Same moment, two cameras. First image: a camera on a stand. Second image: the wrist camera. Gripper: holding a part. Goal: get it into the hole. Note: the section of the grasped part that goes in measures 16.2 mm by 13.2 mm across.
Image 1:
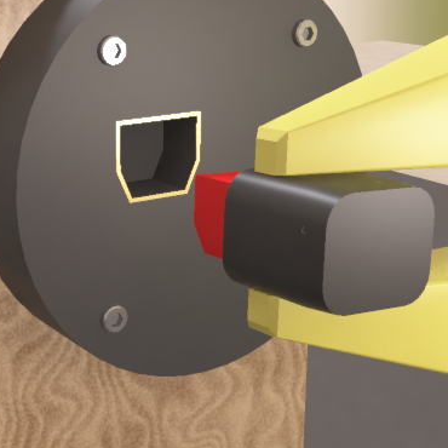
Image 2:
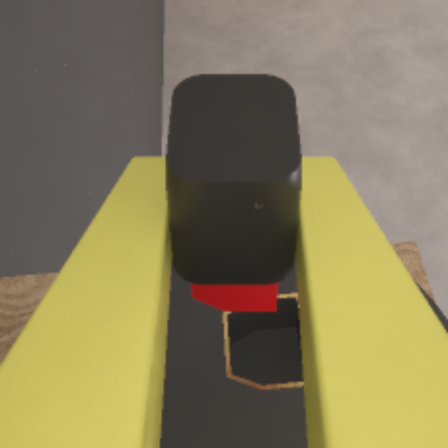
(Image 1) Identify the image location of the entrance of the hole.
[158, 157]
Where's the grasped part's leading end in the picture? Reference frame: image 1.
[232, 210]
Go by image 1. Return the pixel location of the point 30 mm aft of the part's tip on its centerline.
[363, 246]
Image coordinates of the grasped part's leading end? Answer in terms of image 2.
[233, 267]
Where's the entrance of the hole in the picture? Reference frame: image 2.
[265, 340]
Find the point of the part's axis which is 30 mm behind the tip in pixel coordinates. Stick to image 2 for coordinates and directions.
[233, 140]
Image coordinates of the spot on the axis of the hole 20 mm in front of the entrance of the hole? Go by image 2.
[263, 278]
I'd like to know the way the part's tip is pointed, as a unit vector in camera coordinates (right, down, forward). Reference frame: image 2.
[0.00, 0.77, 0.64]
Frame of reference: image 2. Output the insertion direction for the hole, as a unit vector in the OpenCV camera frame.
[0.05, 0.77, 0.63]
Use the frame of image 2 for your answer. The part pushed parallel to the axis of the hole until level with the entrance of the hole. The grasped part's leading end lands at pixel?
[240, 339]
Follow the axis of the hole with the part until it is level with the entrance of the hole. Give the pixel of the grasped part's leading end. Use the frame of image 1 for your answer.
[156, 183]
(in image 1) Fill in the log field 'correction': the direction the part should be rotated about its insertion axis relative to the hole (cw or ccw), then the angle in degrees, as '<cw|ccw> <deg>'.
ccw 4
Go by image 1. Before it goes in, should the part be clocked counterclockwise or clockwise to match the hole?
counterclockwise
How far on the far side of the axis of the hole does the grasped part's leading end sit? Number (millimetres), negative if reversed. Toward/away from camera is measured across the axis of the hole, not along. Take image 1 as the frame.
1.3
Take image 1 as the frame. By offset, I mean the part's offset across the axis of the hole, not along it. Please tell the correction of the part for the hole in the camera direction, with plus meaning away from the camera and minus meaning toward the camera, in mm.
-1.3 mm
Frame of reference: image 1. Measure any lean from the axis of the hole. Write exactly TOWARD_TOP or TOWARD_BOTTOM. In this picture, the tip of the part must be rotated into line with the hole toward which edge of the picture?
TOWARD_TOP
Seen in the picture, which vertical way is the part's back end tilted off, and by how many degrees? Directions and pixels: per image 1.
Up, 3°
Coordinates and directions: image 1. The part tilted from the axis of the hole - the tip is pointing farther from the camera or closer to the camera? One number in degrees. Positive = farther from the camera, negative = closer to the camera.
1
